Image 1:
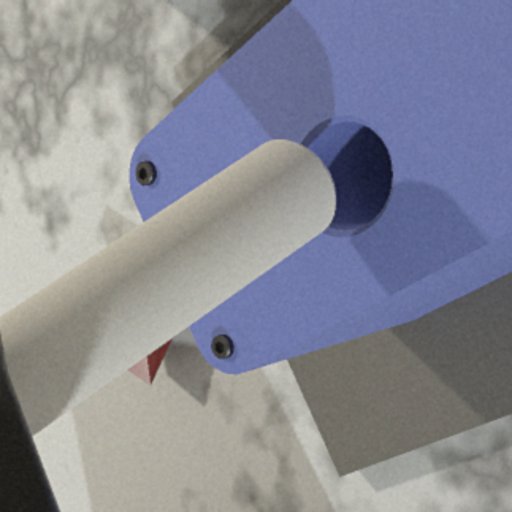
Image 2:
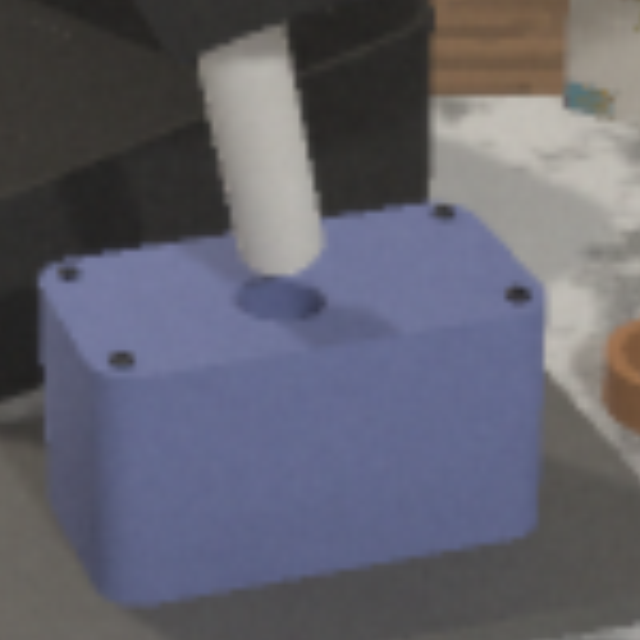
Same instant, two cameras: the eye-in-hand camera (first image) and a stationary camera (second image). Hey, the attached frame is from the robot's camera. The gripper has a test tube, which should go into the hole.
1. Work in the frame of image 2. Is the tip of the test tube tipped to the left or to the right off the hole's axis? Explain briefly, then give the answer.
Tip at [281, 248]
30 mm back along its center line: [256, 122]
If it were straight, that would be at [281, 86]
The difference has a component of 25.0 px to the left
At about 6.17 px/mm, that's 25.0 / 6.17 = 4.1 mm
Its rear end leans asin(4.1 / 30) = 8° that way, so its tip points to the right
Answer: right
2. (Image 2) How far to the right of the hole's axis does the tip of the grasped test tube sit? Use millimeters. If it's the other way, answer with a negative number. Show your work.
Tip at [281, 248], hole at [281, 297]
Gap along the axis ≈ 9.5 mm
Pushed straight in, it lands at [281, 297]
Its miss has a component of 0.0 px to the left
Scale that way ≈ 5.93 px/mm
Offset = 0.0 / 5.93 = 0.0 mm
Answer: 0.0
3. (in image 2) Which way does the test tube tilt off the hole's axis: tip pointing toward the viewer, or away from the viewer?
away
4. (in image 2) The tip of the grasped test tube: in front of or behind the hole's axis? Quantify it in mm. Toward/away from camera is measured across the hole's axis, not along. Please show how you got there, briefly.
Image 2: tip at [281, 248], hole at [281, 297]
Image 1: tip at [296, 185], hole at [340, 177]
Let g be the gap along the axis, d the offset away from image 2's camera, and s the offset to the right in image 2
s ≈ 0.0 mm
In image 2 it looks 8.4 mm out along the axis: 0.88 g + 0.48 d = 8.4
In image 1 it looks -0.1 mm across the axis (down is positive): -1.0 d - 0.03 s = -0.1
Solving: g = 9.5 mm, d = 0.1 mm
Answer: behind, 0.1 mm
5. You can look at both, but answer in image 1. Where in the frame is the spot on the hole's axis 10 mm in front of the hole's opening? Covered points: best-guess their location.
[294, 186]
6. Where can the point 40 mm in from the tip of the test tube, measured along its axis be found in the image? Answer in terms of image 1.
[78, 333]
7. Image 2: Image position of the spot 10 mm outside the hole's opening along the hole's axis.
[281, 245]
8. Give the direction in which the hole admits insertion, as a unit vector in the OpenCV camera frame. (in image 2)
[0.06, 0.90, 0.42]
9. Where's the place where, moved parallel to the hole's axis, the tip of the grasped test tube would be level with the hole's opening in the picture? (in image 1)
[340, 177]
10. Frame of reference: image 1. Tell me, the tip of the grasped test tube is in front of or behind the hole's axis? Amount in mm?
0.0 mm
